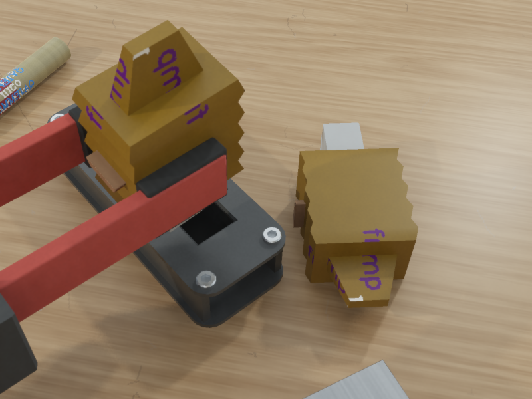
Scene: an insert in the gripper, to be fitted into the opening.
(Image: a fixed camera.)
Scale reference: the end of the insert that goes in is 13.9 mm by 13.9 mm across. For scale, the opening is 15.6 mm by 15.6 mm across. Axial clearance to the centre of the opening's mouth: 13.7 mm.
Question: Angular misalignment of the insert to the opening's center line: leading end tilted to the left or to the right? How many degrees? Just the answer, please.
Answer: 1 degree right
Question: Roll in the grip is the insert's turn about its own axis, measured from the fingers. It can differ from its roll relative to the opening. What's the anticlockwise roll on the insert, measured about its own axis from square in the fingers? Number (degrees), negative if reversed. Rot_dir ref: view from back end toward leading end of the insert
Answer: 0
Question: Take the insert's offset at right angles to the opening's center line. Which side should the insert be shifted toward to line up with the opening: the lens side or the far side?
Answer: the far side
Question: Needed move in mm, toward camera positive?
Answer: -5.3 mm
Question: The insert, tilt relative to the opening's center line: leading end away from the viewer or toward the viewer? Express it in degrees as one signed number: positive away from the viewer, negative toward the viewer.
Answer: 7
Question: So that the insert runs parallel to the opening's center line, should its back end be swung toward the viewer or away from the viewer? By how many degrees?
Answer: 7 degrees away
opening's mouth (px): [202, 217]
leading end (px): [174, 206]
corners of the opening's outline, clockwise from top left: [170, 214], [206, 192], [234, 220], [198, 243]
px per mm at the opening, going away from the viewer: 2.3
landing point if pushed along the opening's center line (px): [177, 232]
